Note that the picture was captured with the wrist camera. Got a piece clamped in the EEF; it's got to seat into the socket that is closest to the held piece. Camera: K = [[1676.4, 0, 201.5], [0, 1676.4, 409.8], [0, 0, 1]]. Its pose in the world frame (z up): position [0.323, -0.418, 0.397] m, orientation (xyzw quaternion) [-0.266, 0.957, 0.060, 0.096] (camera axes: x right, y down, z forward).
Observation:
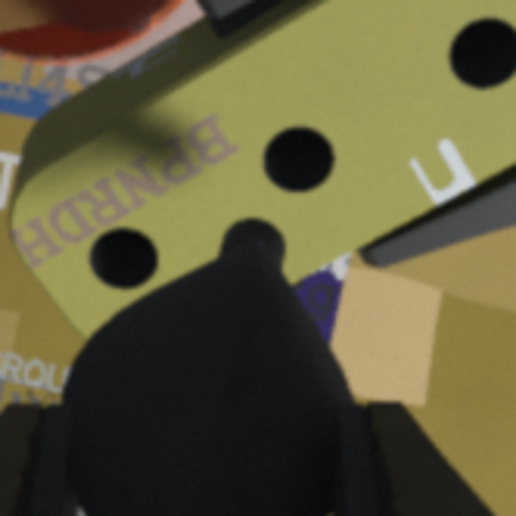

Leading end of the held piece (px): [254, 245]
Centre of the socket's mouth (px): [298, 160]
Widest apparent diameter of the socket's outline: 70 px
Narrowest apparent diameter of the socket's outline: 64 px
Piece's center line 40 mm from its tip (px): [199, 465]
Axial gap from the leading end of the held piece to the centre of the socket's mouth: 13 mm
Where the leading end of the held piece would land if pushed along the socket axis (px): [250, 190]
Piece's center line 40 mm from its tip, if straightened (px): [267, 469]
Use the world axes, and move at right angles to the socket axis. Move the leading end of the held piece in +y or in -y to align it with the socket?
-y
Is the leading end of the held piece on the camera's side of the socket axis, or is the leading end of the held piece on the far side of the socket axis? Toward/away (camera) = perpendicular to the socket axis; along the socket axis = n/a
Far side
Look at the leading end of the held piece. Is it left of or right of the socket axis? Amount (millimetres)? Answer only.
Left, 5 mm
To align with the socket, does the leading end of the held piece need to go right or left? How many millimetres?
Right, 5 mm
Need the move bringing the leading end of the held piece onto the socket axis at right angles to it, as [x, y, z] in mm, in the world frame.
[-3.0, -5.4, 0.5]
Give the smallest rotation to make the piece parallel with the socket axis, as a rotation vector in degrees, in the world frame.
[3, -6, 4]
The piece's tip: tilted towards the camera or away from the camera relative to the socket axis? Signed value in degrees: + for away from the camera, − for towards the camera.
1
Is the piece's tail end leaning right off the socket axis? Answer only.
No
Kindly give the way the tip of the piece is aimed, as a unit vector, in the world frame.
[0.29, -0.38, -0.88]
